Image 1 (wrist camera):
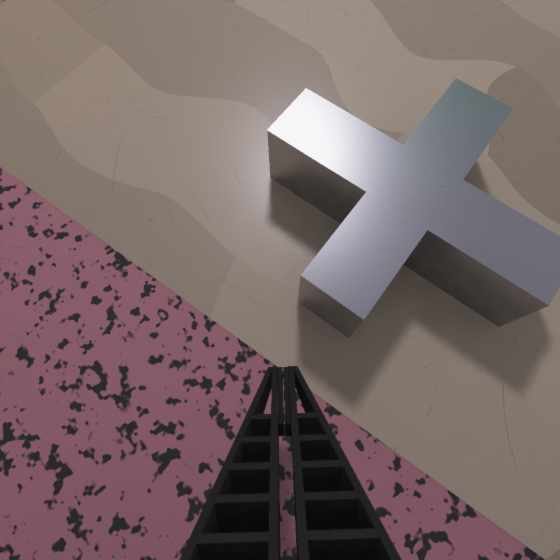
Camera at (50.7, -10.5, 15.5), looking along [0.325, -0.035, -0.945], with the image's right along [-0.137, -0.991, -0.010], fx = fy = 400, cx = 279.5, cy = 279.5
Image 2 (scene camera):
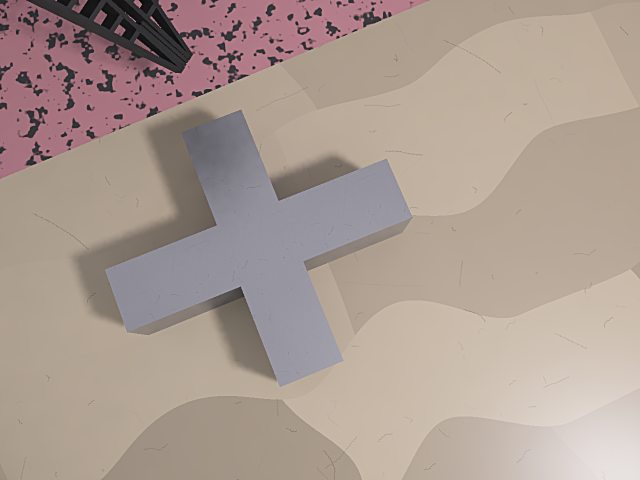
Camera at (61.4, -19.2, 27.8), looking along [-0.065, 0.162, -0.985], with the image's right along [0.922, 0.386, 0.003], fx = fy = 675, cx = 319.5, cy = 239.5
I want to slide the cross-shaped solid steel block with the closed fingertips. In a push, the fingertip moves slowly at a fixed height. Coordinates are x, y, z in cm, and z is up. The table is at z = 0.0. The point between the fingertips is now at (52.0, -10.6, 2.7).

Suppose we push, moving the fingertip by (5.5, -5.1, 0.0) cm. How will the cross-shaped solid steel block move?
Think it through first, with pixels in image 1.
The push goes from (283, 372) to (402, 198).
In image 1, it goes mostly up.
The center of mass is at (402, 207). Projected to the push's height, it's at (411, 192).
The push's line passes through the center of mass.
Pushing up, through the center of mass, slides it with almost no turn.
Answer: It slides along with almost no turn.

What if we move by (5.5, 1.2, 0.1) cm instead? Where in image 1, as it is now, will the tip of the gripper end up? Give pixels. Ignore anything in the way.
(227, 220)

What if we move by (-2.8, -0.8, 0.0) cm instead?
(322, 465)

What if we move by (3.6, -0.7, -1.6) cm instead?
(289, 279)

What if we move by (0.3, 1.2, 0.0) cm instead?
(244, 369)
